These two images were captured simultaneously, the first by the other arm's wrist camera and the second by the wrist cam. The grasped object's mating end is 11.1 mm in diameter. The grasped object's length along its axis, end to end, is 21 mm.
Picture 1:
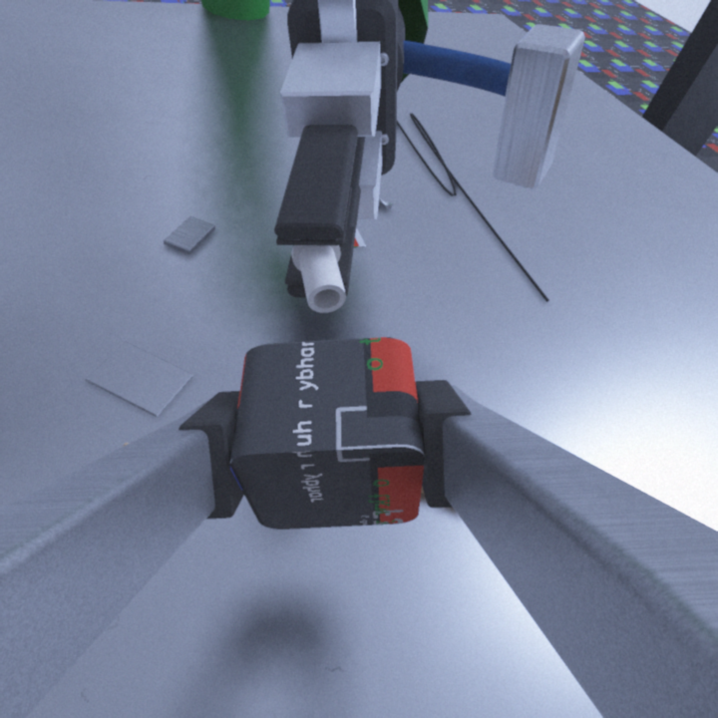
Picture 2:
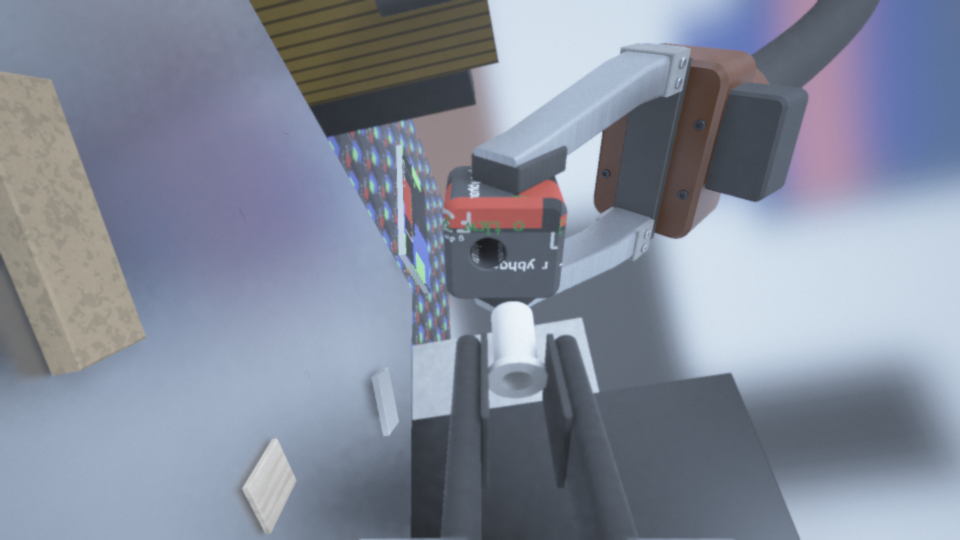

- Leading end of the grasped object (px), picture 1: (326, 299)
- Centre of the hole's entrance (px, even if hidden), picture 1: (336, 395)
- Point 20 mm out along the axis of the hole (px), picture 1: (335, 337)
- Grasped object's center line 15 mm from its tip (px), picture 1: (318, 264)
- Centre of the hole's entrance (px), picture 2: (487, 254)
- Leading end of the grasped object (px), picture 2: (511, 315)
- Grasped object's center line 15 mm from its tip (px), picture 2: (515, 360)
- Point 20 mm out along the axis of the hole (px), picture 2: (489, 290)
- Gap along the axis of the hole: 29.4 mm
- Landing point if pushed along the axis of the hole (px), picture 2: (506, 259)
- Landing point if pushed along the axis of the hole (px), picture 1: (326, 382)

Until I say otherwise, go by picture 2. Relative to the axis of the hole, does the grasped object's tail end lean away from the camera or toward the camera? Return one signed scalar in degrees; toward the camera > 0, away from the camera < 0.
-9.9

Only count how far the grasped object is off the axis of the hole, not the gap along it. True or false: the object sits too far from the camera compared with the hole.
True

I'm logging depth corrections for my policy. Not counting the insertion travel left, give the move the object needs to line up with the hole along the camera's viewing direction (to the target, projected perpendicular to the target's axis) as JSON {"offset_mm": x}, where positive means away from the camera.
{"offset_mm": -2.5}

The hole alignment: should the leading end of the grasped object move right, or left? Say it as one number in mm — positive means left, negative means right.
5.8

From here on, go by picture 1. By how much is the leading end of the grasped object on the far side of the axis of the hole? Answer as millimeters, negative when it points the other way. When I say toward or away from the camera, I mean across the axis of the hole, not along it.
-5.8

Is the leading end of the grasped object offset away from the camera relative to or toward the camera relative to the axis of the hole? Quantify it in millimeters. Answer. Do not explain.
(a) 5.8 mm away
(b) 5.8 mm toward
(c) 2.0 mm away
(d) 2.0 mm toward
b
